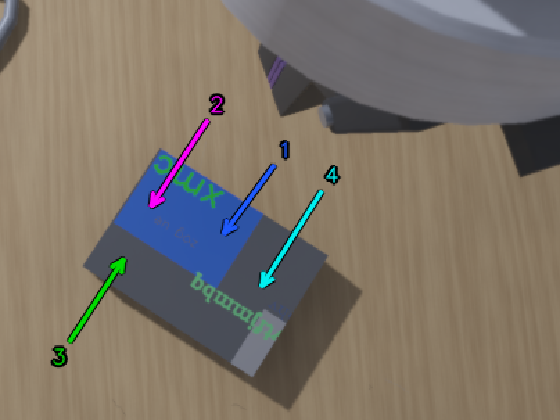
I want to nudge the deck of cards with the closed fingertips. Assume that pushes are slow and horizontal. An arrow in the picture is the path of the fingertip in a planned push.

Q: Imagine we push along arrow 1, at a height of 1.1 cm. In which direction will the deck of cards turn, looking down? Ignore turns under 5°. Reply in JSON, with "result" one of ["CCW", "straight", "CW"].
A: {"result": "straight"}
